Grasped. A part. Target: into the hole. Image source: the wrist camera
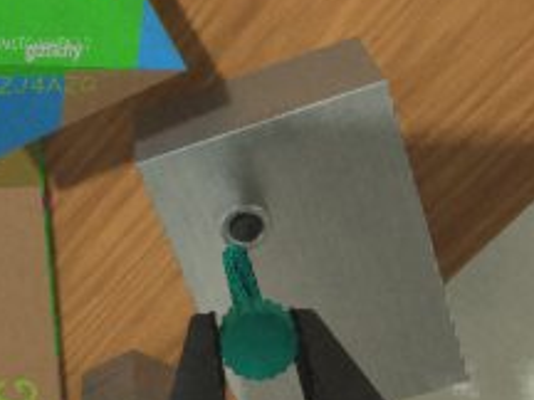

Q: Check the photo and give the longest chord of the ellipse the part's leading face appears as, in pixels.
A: 26 px
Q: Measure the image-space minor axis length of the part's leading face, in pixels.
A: 24 px
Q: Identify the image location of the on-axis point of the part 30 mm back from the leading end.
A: (256, 334)
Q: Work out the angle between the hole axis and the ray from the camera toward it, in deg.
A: 33°
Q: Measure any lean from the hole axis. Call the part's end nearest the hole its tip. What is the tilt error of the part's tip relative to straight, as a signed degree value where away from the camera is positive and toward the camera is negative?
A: +10°
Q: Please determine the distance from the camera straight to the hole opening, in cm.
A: 17.8 cm
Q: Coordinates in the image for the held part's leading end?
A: (235, 256)
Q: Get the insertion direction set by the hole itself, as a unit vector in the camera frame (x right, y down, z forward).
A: [-0.03, -0.43, 0.90]
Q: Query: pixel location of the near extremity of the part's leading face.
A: (232, 244)
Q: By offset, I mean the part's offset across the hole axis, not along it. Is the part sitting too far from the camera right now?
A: Yes
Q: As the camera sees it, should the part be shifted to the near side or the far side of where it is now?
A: the near side
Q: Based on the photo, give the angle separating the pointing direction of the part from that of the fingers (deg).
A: 10°
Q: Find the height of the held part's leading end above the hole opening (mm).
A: 0.5 mm
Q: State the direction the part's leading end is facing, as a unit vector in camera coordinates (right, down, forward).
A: [-0.02, -0.27, 0.96]
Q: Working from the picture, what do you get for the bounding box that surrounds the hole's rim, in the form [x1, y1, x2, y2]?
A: [228, 214, 262, 243]
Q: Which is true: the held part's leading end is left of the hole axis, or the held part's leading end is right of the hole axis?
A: left
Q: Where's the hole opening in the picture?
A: (245, 229)
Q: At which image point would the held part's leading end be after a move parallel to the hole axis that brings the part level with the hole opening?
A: (234, 254)
